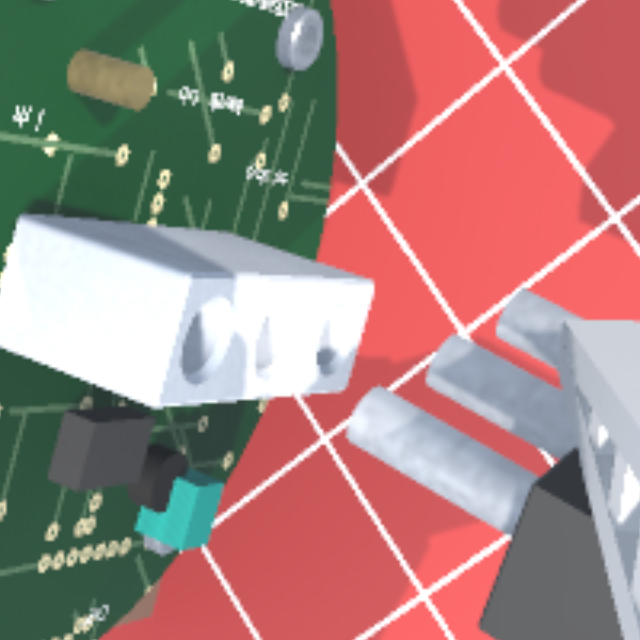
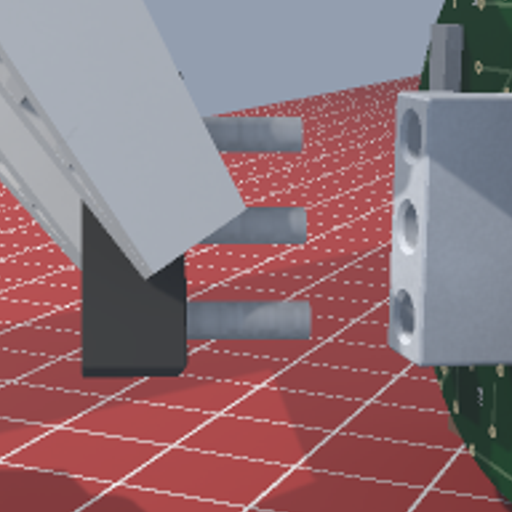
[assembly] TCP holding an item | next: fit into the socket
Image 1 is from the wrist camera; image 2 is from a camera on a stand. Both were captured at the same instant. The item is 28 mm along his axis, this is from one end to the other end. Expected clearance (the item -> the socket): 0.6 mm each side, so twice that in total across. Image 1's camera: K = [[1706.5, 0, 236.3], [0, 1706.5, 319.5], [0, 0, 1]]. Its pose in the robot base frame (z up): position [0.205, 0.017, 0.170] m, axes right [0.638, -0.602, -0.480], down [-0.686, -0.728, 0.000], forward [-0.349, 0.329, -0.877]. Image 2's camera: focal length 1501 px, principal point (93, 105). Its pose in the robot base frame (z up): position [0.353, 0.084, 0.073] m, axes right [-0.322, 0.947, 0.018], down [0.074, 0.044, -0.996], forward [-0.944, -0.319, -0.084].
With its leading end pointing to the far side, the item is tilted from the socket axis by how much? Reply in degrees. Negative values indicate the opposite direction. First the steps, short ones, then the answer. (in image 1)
If it were straight, the item would be seen about 70° from end-on
It's seen about 72° from end-on
Its back end leans 72 - 70 = 2° to the far side, so its leading end points to the near side
So: -2
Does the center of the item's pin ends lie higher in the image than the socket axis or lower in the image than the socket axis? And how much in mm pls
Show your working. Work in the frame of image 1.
Leading end at (442, 359), socket at (277, 339)
Gap along the axis ≈ 15.2 mm
Pushed straight in, it lands at (282, 304)
Its miss has a component of 34.7 px toward the top of the picture
Scale that way ≈ 11.79 px/mm
Offset = 34.7 / 11.79 = 2.9 mm
So: 2.9 mm higher
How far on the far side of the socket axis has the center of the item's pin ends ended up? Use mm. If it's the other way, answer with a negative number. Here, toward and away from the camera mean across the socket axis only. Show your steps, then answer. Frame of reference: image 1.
Image 1: leading end at (442, 359), socket at (277, 339)
Image 2: leading end at (304, 225), socket at (407, 227)
Let g be the gap along the axis, d the offset away from image 1's camera, and s the offset downward in image 1
s ≈ -2.9 mm
In image 1 it looks 13.0 mm out along the axis: 0.9 g + 0.43 d = 13.0
In image 2 it looks -0.4 mm across the axis (down is positive): 0.95 d - 0.32 s = -0.4
Solving: g = 15.1 mm, d = -1.4 mm
So: -1.4
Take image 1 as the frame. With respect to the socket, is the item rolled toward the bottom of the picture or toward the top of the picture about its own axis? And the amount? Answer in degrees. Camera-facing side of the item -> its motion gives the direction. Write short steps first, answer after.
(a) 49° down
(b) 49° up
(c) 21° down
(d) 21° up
Across its leading end, its midline runs from (435, 381) to (449, 337)
Matched to the socket, that would run from (431, 383) to (454, 335)
So it's rolled about 21° toward the bottom of the picture
So: c
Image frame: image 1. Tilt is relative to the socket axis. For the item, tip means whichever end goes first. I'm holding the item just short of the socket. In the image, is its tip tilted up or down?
Up
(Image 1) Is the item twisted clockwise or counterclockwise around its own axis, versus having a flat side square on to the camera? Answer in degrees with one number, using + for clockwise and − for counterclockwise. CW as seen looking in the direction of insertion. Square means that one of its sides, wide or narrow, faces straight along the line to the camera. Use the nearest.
-32
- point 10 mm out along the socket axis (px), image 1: (380, 376)
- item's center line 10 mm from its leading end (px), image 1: (550, 419)
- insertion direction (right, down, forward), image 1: [-0.84, -0.30, 0.46]
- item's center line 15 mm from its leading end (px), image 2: (186, 225)
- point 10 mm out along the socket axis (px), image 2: (334, 228)
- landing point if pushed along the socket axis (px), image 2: (416, 224)
